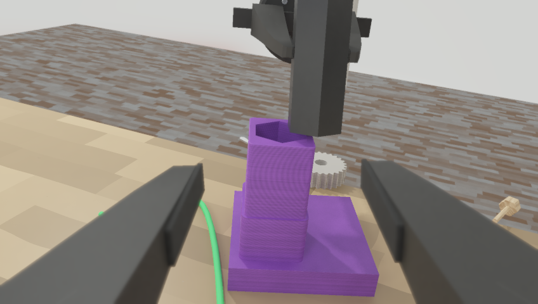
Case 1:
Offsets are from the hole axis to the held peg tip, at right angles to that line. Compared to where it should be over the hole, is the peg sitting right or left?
right
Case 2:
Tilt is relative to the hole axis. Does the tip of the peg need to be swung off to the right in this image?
No.
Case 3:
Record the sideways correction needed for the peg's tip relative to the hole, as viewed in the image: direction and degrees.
Left, 2.9°
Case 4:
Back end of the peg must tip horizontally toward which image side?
Right
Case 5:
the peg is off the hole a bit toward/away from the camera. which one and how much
away, 3.2 mm
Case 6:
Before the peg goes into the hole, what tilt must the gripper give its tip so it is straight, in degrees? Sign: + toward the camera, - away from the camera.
-7.5°
